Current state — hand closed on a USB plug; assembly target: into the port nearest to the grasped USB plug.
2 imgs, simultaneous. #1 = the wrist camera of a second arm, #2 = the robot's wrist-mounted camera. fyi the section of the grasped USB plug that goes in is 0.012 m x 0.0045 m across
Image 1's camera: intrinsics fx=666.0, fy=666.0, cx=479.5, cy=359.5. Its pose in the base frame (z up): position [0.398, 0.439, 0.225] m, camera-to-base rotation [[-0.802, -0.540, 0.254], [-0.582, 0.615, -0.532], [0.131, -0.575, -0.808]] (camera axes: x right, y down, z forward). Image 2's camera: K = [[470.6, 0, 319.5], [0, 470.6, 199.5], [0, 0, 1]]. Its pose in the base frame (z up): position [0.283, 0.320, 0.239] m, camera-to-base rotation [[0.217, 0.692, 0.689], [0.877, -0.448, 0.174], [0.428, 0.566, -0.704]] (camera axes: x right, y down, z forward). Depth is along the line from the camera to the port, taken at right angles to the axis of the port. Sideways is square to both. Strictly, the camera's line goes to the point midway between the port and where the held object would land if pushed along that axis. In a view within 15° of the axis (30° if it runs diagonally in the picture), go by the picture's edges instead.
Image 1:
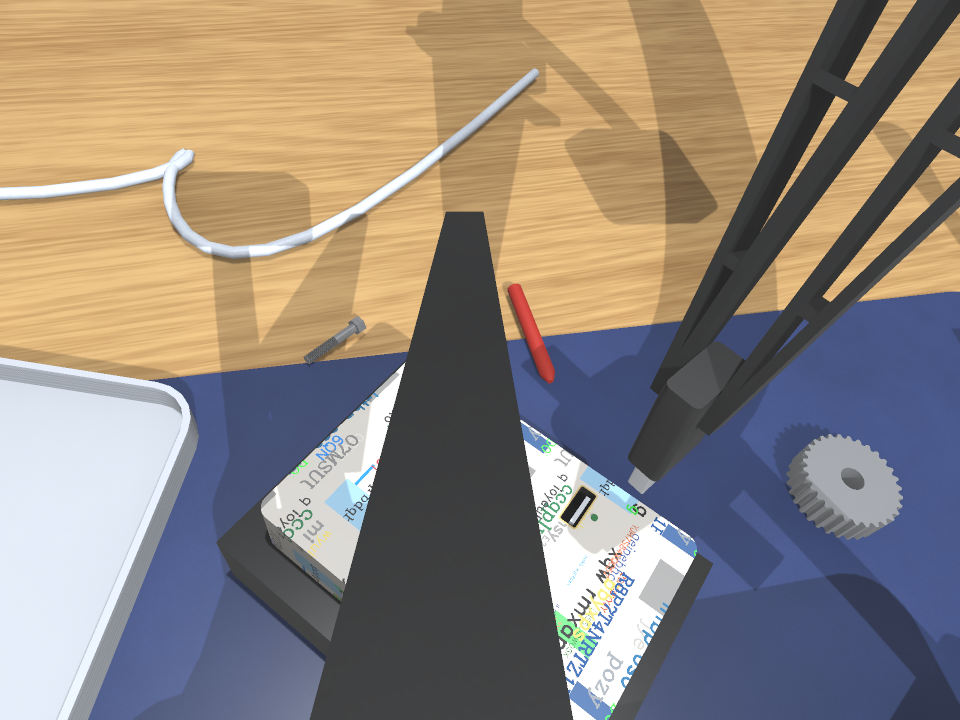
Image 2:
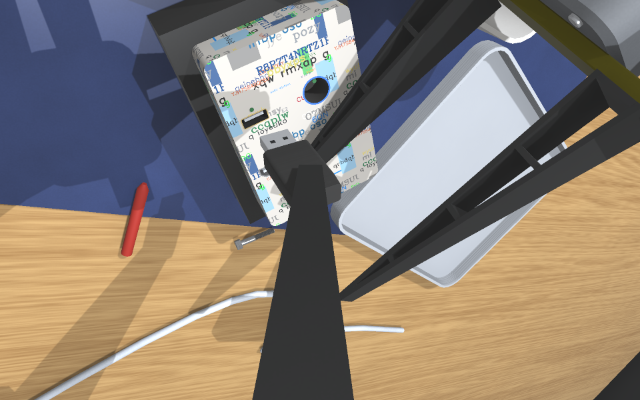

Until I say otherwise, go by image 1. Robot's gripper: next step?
Tilt the USB plug's rear end 3° right and 2° down in the image, pivoting on its tip. Twist it 12° counterclockwise, as seen from its rear end. Shift the USB plug 8.5 mm left and 5.3 mm up in the image. Then guide it straight in.
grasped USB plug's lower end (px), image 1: (650, 473)
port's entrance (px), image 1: (578, 506)
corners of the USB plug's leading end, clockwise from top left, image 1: (627, 481), (658, 453), (672, 465), (641, 495)
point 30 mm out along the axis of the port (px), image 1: (608, 458)
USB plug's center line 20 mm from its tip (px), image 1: (675, 429)
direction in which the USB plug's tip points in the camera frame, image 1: [-0.07, 0.61, 0.79]
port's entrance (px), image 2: (255, 119)
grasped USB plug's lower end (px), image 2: (273, 137)
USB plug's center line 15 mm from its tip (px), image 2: (288, 157)
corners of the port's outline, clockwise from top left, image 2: (241, 120), (265, 108), (268, 117), (244, 129)
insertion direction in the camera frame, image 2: [-0.43, -0.57, 0.70]
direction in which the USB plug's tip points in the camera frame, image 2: [-0.44, -0.61, 0.65]
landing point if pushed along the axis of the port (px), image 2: (246, 101)
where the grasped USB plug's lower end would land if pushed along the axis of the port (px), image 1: (609, 526)
